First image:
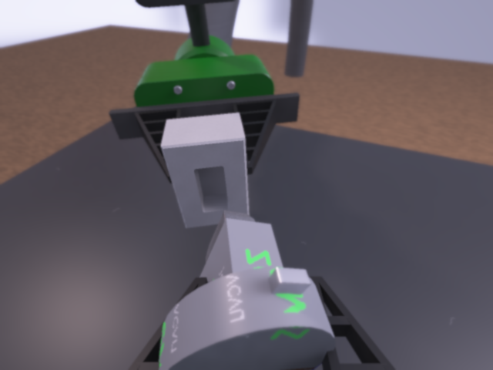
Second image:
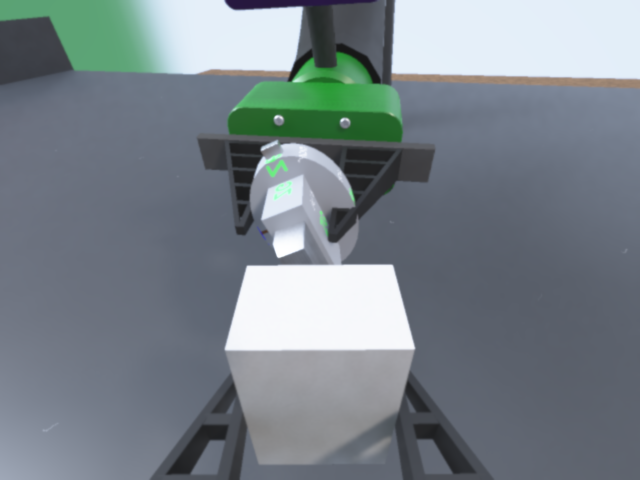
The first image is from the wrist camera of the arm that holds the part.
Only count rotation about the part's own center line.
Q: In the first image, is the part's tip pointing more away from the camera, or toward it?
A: Away
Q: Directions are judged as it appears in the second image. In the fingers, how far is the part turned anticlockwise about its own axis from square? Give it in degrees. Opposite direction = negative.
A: 23
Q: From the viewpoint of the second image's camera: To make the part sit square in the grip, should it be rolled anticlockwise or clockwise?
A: Clockwise
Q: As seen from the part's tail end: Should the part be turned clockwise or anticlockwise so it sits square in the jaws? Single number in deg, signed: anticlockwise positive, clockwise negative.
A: 23
